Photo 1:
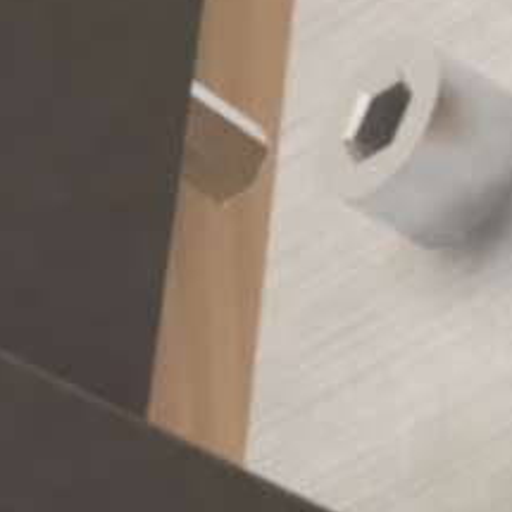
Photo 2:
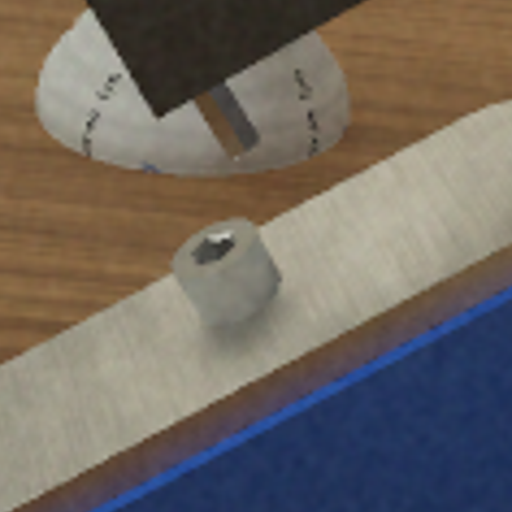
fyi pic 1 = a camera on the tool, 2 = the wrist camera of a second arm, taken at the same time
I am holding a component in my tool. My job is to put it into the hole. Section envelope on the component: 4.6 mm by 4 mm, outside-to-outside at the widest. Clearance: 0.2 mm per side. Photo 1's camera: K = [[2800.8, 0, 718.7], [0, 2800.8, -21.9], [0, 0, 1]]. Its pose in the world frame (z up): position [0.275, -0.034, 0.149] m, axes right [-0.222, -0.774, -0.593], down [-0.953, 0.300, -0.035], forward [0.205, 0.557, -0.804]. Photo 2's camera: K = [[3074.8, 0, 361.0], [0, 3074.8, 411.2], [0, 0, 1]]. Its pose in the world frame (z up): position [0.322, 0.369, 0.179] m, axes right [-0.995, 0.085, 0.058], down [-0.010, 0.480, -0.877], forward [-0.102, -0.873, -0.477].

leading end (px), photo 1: (243, 168)
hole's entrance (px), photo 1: (376, 117)
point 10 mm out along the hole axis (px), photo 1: (236, 36)
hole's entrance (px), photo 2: (213, 248)
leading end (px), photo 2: (244, 147)
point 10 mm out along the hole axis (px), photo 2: (172, 176)
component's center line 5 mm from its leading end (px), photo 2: (221, 110)
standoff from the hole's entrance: 8.8 mm
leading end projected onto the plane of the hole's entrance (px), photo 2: (279, 211)
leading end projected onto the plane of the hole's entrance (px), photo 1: (371, 237)

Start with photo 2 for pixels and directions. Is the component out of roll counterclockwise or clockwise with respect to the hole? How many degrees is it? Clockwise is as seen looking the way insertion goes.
counterclockwise, 1°

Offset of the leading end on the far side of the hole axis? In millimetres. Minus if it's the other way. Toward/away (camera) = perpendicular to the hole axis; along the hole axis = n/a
0.1

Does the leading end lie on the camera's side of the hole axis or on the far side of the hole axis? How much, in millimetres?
far side, 0.1 mm

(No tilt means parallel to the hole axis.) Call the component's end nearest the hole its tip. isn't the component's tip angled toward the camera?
yes

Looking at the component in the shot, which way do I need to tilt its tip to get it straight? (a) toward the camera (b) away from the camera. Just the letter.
b

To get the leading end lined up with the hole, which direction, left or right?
left

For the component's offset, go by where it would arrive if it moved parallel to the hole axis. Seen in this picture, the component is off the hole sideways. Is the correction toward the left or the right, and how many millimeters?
Toward the left, 8.2 mm
